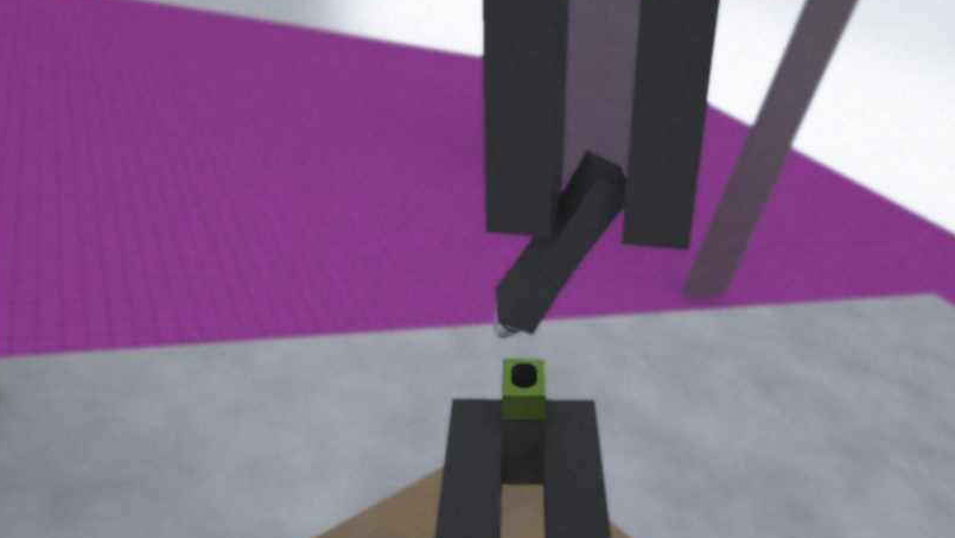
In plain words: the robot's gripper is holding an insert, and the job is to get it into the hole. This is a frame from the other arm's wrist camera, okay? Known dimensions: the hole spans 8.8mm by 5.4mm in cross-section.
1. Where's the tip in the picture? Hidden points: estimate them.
x=499, y=330

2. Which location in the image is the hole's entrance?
x=524, y=375

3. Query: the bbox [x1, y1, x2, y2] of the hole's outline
[510, 362, 537, 388]

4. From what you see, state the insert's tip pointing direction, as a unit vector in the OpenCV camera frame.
[-0.50, 0.75, 0.43]

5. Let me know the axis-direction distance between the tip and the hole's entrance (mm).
11.7 mm

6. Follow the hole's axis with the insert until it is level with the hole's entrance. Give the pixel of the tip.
x=500, y=379

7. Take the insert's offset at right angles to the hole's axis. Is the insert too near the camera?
Yes

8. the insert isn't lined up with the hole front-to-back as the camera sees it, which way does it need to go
back, away from the camera

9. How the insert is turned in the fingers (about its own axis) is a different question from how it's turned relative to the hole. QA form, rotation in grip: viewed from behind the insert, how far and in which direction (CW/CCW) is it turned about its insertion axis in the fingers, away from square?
19° CCW

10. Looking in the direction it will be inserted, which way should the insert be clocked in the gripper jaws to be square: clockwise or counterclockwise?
Clockwise

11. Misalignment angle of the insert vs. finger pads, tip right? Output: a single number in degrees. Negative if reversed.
-30

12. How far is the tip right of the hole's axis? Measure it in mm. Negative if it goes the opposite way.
-4.9

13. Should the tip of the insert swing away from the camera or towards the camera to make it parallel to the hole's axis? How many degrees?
Towards, 3 degrees

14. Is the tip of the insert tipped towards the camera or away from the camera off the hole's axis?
Away

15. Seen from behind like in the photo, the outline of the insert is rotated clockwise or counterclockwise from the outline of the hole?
counterclockwise

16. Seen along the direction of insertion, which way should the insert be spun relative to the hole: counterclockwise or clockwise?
It should be spun clockwise.
